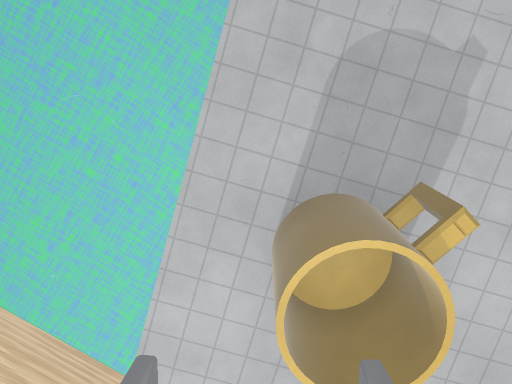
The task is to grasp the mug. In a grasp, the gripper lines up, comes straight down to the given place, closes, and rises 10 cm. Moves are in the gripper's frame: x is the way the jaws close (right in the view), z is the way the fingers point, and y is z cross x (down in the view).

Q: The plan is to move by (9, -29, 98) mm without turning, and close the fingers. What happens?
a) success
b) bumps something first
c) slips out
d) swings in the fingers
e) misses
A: b
